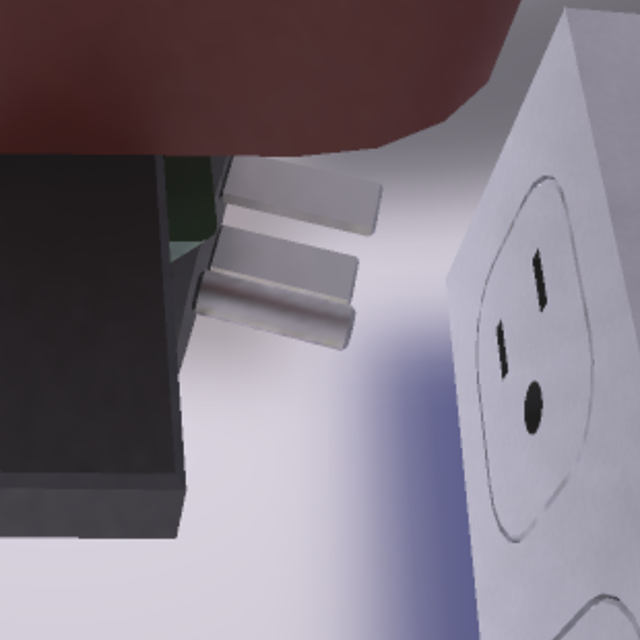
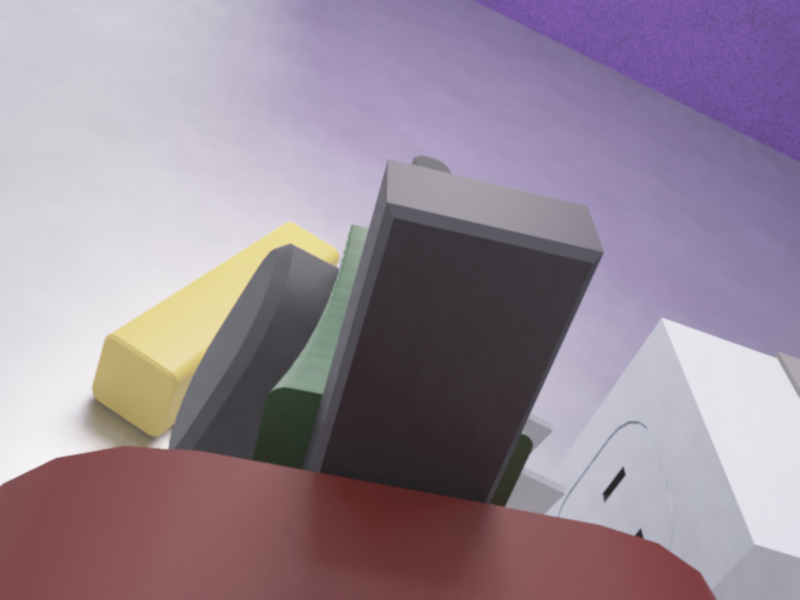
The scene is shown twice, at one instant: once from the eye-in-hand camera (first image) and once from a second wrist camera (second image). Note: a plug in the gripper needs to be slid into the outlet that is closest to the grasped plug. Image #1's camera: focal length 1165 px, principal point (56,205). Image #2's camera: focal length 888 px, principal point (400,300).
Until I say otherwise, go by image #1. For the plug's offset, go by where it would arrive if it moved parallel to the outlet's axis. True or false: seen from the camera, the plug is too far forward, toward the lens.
False
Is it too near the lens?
No
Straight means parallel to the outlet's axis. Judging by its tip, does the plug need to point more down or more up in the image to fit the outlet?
up
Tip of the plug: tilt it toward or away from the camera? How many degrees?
Away, 6°
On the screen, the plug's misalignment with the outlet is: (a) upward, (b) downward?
(a) upward
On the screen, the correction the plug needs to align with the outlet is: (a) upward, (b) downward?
(b) downward
